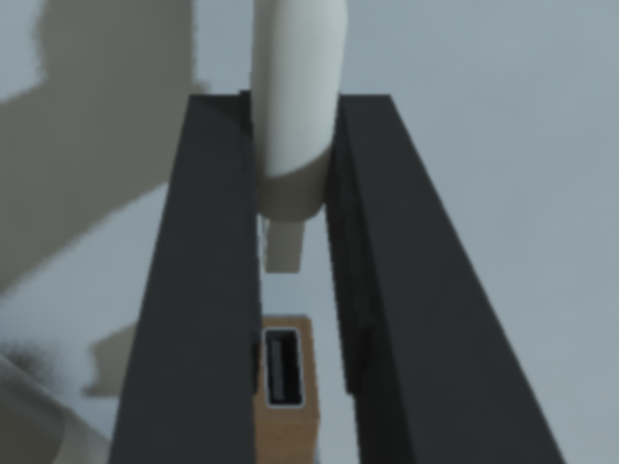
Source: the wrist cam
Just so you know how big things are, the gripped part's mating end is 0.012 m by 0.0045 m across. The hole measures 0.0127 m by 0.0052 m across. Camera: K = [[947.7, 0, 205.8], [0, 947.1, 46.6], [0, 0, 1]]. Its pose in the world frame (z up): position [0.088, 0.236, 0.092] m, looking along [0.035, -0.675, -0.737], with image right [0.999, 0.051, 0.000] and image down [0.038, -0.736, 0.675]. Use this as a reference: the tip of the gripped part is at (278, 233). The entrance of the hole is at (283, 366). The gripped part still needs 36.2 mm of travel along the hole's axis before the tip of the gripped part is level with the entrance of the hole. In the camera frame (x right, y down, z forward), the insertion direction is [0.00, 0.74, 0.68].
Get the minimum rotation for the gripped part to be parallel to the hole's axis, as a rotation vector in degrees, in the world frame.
[0, 0, 0]
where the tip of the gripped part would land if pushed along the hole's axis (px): (266, 377)
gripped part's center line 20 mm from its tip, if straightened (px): (288, 126)

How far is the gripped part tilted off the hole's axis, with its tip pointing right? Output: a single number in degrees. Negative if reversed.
0

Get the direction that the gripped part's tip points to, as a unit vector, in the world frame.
[0.05, -1.00, 0.00]
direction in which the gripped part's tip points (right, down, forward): [0.00, 0.74, 0.67]
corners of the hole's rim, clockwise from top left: (264, 329), (297, 329), (303, 405), (268, 405)

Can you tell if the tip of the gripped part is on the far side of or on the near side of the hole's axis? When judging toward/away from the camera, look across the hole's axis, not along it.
near side

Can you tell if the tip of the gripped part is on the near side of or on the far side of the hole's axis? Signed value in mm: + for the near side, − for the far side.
2

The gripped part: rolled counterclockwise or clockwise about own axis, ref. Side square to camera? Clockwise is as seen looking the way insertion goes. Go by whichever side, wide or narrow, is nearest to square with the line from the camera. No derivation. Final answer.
counterclockwise
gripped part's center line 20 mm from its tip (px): (288, 125)
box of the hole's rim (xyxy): [264, 329, 303, 405]

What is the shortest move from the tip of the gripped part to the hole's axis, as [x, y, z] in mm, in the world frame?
[2.7, 0.1, -1.8]
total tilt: 0°
